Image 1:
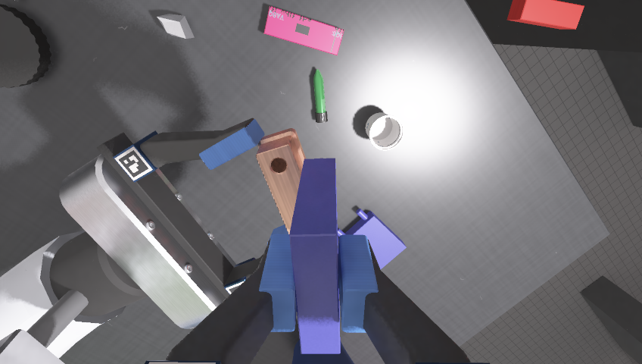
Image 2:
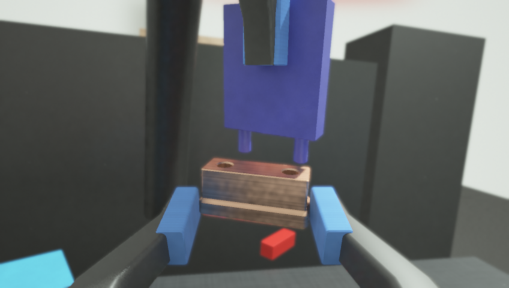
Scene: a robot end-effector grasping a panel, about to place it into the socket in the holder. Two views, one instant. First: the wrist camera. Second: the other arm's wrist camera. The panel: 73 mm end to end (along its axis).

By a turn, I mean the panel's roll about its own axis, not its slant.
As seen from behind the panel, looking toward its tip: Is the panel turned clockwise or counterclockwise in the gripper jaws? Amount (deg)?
Counterclockwise, 3°

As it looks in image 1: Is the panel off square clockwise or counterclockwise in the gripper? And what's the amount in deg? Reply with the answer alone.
Counterclockwise, 3°

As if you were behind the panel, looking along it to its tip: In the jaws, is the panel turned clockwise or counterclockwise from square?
Counterclockwise
